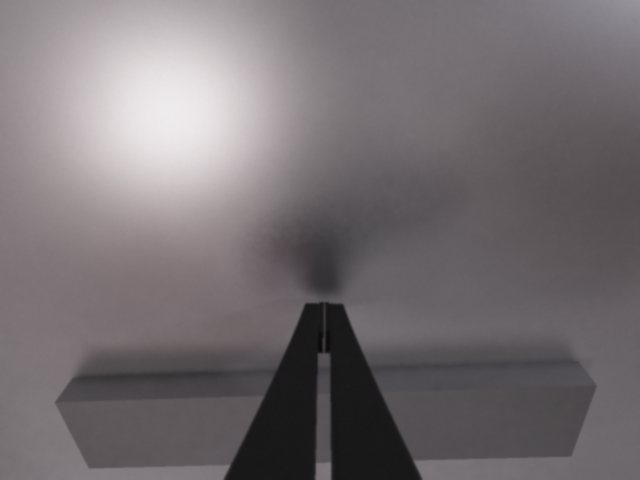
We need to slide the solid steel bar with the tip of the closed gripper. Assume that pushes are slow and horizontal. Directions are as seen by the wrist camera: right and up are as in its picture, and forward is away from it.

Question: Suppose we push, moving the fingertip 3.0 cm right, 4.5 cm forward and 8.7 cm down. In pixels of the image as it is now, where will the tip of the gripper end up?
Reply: [385, 477]

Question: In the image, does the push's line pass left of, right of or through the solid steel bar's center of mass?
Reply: Right of it

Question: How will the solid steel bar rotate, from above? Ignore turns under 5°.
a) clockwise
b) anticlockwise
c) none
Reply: a
